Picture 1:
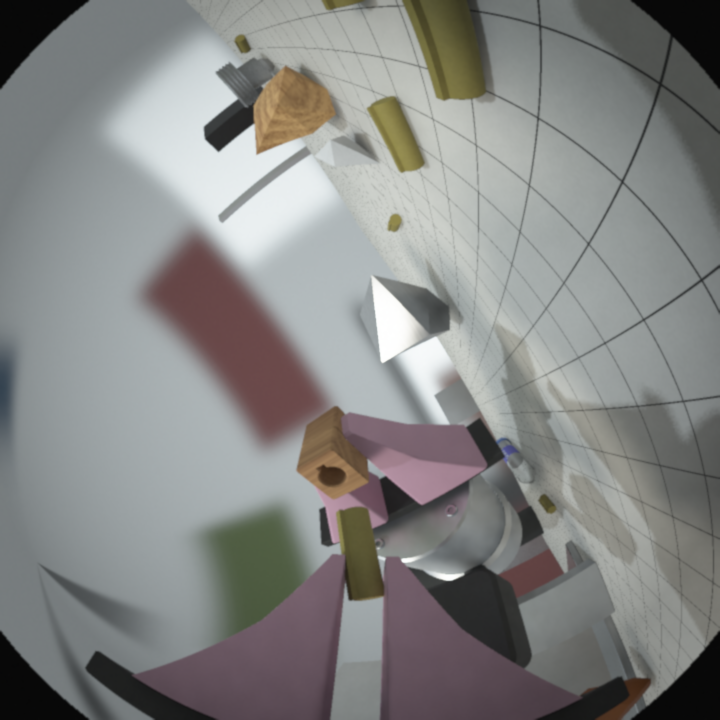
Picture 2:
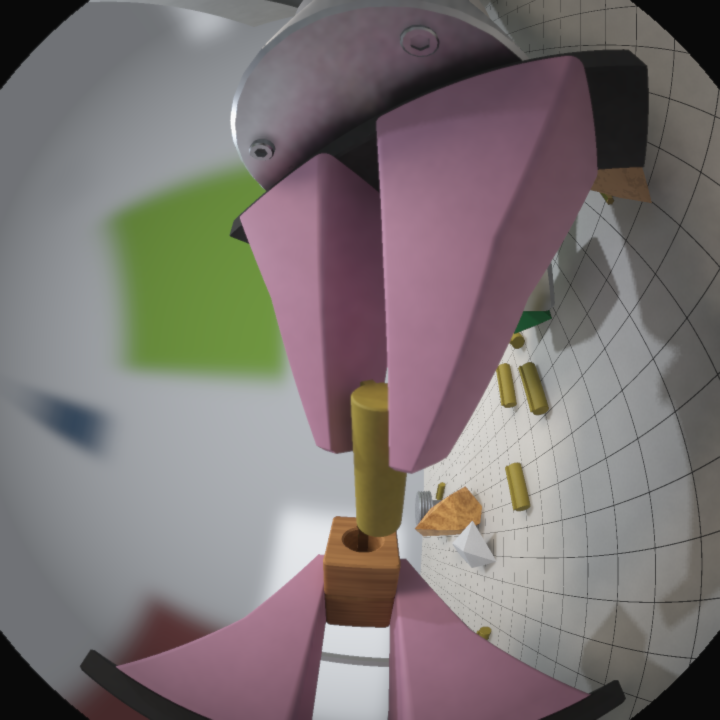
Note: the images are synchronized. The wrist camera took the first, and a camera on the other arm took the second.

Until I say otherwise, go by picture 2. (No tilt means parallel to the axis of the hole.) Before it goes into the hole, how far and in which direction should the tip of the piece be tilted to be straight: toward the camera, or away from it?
15.9° toward the camera
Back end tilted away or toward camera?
toward
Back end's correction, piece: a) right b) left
a
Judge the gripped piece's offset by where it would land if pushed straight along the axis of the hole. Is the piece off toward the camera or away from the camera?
toward the camera
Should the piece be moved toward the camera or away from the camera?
away from the camera
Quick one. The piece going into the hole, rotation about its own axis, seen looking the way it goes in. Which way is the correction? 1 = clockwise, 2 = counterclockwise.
1
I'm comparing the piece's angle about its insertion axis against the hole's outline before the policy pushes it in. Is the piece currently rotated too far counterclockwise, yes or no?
Yes.
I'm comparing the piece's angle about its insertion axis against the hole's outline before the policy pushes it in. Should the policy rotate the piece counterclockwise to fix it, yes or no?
No.
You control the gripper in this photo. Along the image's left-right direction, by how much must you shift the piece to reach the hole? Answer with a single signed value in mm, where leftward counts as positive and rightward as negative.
+2.7 mm
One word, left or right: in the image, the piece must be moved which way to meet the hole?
left
